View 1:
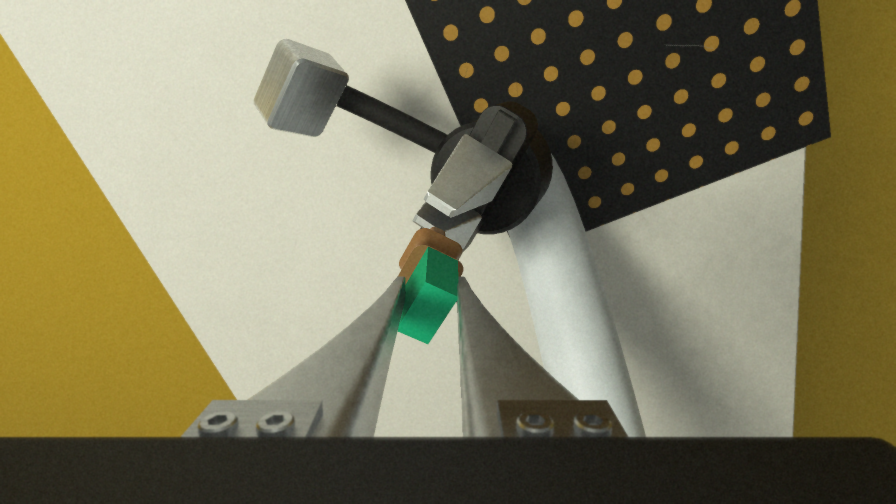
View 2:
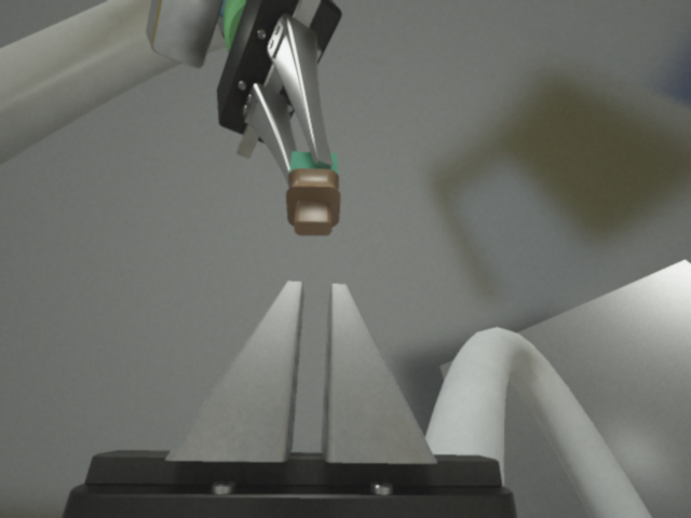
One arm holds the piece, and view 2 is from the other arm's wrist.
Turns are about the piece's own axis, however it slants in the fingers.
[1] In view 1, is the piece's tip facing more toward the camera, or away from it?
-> Away
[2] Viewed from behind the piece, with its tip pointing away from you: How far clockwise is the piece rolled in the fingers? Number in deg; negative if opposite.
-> 28
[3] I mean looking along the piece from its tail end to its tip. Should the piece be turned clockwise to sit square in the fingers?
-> No
